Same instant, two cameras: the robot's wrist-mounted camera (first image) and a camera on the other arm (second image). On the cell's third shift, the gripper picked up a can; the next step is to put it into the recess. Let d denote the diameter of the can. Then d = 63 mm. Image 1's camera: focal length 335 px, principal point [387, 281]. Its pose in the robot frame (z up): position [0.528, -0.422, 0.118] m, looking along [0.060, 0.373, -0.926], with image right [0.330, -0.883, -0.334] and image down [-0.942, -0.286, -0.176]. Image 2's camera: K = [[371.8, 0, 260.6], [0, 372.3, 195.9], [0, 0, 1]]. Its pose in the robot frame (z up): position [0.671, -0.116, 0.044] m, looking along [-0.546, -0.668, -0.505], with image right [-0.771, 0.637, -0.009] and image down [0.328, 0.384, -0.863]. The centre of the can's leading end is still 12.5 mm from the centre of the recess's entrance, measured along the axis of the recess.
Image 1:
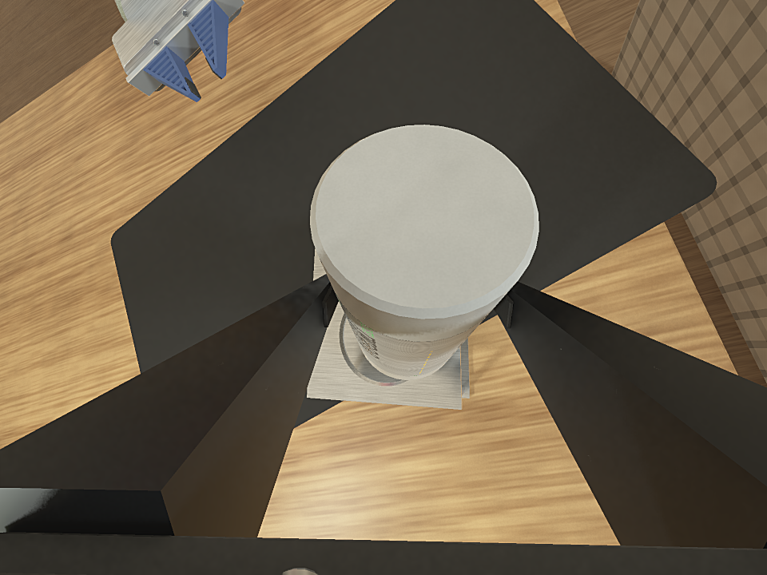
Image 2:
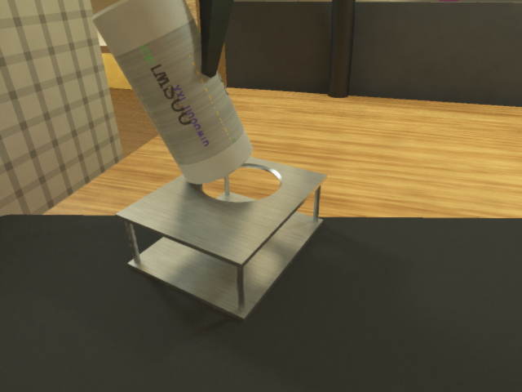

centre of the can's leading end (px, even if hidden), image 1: [406, 329]
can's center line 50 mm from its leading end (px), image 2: [192, 110]
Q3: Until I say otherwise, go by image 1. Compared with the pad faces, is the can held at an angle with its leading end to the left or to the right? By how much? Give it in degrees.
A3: 0 degrees
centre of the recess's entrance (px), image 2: [241, 180]
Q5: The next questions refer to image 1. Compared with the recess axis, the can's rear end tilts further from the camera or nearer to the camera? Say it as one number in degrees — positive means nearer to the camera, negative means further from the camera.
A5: +17
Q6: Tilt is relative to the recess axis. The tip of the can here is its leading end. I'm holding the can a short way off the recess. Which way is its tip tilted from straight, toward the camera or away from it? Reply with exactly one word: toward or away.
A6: away
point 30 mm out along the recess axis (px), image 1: [367, 332]
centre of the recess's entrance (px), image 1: [384, 333]
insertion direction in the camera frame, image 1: [0.33, 0.18, 0.93]
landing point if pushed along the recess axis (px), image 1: [411, 330]
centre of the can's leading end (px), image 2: [219, 163]
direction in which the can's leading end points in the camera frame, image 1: [0.02, 0.39, 0.92]
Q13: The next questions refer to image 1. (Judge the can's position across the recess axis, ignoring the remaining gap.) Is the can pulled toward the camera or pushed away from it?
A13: pulled
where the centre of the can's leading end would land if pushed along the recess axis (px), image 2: [220, 176]
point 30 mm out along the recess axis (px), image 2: [239, 148]
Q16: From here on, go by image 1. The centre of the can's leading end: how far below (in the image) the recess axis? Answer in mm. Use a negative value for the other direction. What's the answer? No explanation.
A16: -4
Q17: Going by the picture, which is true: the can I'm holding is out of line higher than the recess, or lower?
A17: higher
